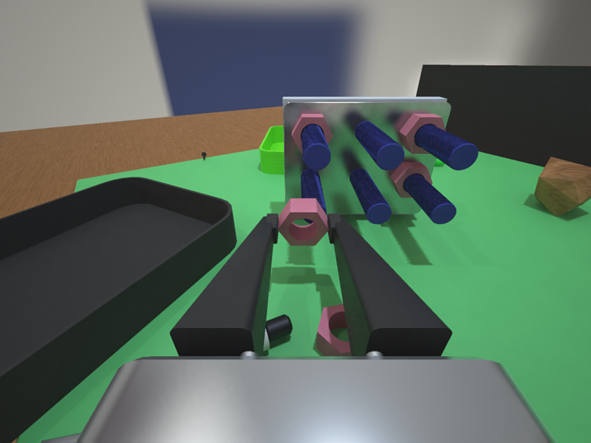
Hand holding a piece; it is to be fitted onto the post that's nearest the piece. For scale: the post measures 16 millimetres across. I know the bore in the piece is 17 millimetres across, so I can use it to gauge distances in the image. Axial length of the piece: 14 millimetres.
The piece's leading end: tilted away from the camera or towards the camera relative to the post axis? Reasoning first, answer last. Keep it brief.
If it were straight, the piece would be seen about 31° from end-on
It's seen about 38° from end-on
Its rear end leans 38 - 31 = 7° away from the camera, so its leading end points towards the camera
Answer: towards
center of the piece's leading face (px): [302, 215]
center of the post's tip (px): [314, 214]
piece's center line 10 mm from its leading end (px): [303, 225]
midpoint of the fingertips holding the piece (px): [303, 221]
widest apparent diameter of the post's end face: 23 px
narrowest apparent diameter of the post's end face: 20 px
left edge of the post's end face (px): [303, 215]
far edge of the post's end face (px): [315, 224]
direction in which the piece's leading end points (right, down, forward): [0.00, -0.62, 0.78]
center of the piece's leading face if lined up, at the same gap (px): [314, 216]
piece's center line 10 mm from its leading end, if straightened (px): [303, 224]
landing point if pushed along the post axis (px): [302, 213]
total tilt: 7°
